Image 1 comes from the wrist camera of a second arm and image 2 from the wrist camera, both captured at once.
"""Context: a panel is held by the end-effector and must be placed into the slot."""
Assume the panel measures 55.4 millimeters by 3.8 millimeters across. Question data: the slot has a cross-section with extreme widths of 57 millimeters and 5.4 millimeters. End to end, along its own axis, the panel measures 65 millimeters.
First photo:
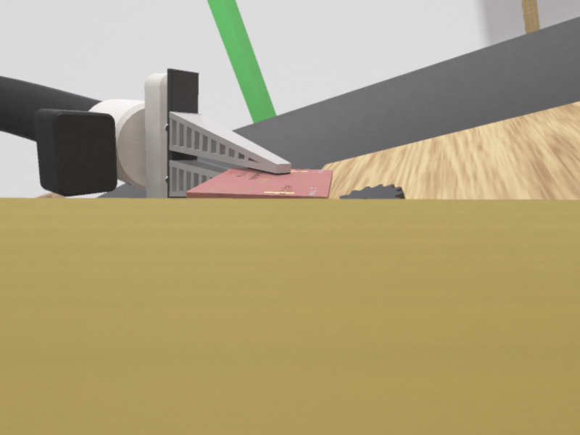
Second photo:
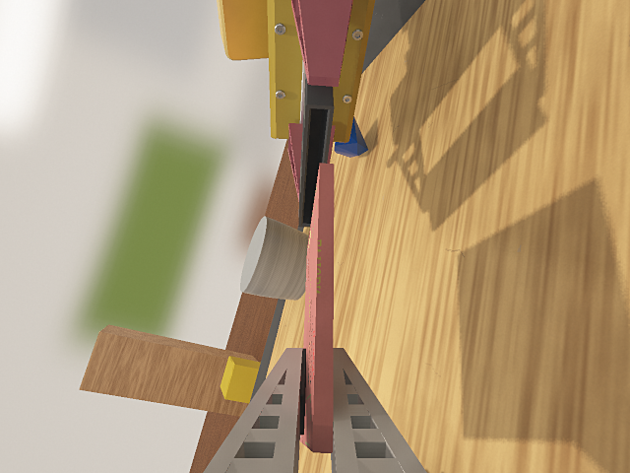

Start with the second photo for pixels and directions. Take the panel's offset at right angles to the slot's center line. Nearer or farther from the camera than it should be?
nearer
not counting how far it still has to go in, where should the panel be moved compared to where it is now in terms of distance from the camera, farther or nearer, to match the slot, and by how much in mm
farther, 7 mm
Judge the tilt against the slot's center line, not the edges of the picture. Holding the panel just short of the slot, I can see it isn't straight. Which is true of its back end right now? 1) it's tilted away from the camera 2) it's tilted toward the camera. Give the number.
1
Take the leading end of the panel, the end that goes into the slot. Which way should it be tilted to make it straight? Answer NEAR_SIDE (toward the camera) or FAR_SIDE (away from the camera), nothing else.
FAR_SIDE
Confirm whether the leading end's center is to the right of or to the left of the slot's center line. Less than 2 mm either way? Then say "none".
none
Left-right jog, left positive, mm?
1 mm
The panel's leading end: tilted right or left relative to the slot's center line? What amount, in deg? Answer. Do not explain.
2° right
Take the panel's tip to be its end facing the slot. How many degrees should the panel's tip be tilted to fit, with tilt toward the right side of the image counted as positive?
-2°
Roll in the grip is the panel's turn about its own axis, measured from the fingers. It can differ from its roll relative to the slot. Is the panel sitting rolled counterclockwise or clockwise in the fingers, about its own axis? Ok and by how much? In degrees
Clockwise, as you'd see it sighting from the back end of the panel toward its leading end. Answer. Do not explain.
4° clockwise
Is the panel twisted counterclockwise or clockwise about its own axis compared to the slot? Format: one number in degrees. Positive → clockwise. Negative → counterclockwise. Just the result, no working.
0
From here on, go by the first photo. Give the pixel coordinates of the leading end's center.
(254, 199)
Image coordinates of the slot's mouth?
(277, 213)
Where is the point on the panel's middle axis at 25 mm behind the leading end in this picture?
(267, 186)
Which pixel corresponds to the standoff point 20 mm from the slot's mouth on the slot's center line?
(275, 200)
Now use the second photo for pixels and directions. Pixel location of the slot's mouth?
(313, 176)
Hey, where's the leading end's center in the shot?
(317, 215)
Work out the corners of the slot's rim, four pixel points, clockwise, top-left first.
(311, 109), (327, 111), (315, 224), (302, 224)
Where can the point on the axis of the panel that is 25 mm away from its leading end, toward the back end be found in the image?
(316, 289)
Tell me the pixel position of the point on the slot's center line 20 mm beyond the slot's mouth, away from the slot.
(313, 216)
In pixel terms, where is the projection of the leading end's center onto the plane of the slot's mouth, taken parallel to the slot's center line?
(317, 161)
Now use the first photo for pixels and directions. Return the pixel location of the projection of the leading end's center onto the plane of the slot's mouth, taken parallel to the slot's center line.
(253, 216)
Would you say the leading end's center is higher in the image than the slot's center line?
no
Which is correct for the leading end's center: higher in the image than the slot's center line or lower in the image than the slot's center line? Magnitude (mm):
1 mm lower
